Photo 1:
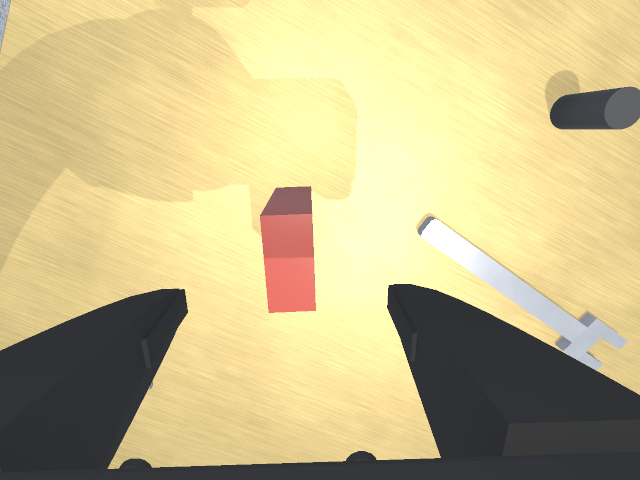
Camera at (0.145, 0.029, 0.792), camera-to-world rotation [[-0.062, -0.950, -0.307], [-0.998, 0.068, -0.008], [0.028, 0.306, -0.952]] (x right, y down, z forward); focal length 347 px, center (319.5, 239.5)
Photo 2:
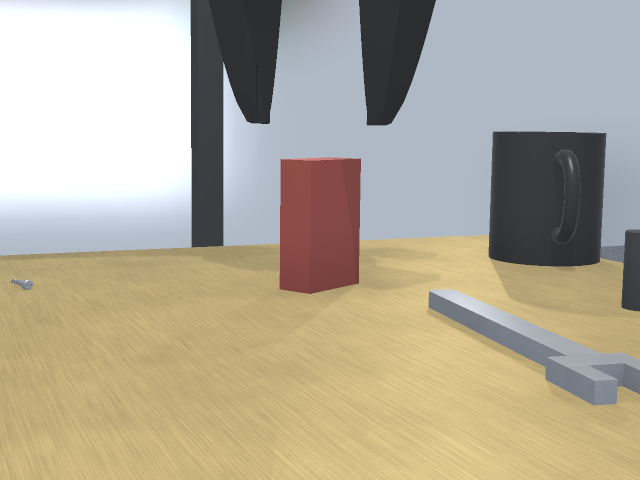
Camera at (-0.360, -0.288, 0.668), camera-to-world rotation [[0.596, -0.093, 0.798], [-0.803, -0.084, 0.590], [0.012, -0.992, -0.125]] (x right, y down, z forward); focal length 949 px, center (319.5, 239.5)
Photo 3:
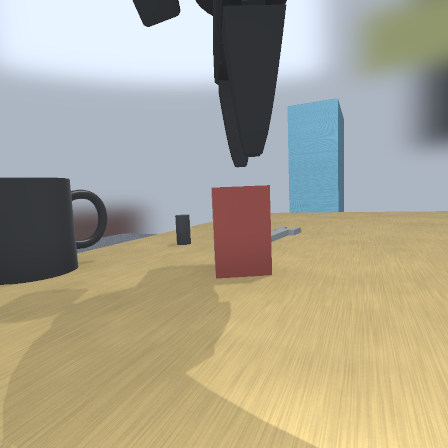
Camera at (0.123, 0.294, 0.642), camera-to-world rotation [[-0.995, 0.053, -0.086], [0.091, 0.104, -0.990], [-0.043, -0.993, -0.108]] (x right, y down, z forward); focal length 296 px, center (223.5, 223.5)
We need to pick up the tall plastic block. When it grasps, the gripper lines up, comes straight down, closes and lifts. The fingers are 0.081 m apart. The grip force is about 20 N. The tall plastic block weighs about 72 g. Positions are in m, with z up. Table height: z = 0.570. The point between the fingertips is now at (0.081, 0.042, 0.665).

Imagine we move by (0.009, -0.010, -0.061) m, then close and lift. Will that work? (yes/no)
yes

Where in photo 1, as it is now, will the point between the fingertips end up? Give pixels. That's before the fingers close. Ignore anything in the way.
(309, 232)

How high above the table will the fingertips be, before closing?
0.034 m

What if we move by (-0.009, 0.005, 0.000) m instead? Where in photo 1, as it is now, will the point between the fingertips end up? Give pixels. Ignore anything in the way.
(278, 318)

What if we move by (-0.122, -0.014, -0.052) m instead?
(330, 427)

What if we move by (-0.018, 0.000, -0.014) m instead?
(293, 319)
